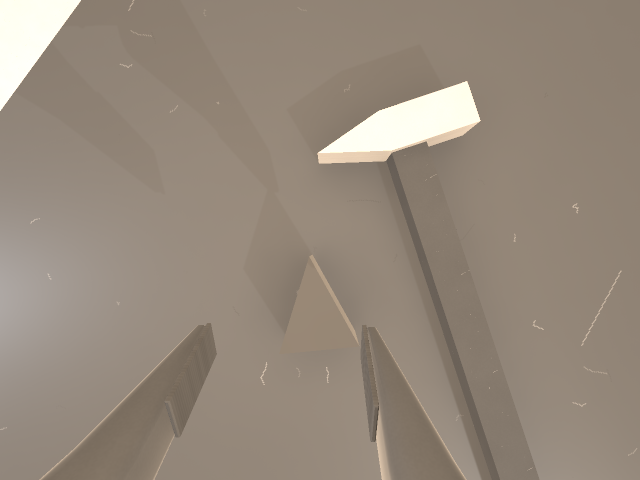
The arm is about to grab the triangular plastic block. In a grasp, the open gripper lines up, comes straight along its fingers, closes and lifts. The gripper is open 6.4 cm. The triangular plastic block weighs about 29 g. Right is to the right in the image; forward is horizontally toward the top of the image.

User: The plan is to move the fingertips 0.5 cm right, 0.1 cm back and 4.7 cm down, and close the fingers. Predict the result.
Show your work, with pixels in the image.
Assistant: Open fingertips: (251, 314) and (360, 316)
Their height above the table: 1.2 cm
Way in: clear.
The fingers overlap it by 2.3 cm from their tips.
Width at the pads: 4.2 cm
Once gripped, the pads press on it head-on.
Weight: about 29 g
Center of mass: (316, 312)
The pads can hold that.
Answer: It's held firmly, and lifts cleanly.

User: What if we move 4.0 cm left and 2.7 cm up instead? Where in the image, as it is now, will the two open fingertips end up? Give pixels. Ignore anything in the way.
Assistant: (75, 360) and (254, 363)

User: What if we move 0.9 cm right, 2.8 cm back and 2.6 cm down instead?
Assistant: (249, 377) and (373, 379)
